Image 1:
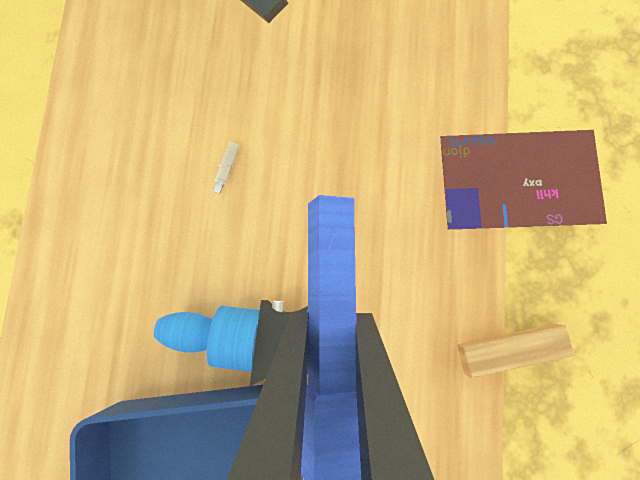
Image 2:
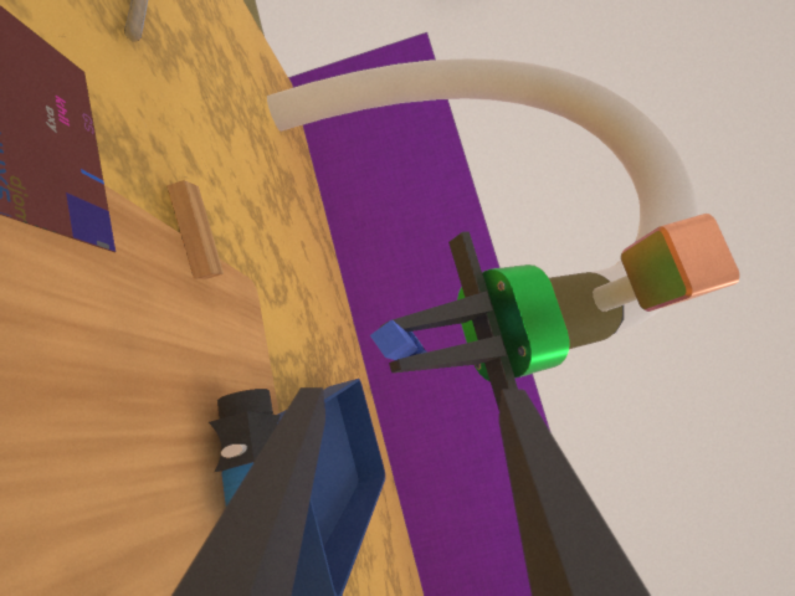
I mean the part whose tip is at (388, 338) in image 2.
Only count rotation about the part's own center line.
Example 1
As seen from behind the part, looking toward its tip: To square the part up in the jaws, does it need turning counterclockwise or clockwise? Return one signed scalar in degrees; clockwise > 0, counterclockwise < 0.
-20
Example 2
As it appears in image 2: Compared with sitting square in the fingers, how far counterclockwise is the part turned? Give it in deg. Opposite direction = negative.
20
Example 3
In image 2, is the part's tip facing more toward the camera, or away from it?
Toward
